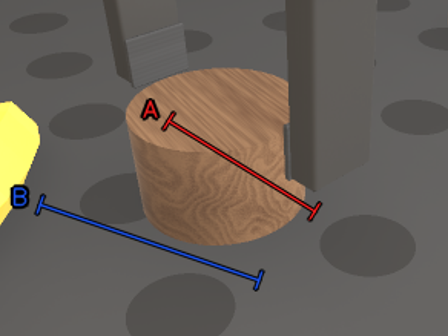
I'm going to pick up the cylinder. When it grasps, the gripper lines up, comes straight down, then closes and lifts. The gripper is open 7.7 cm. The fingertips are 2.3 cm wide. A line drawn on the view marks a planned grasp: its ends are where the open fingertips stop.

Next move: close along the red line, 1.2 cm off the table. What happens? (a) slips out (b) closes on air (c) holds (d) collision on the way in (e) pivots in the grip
c
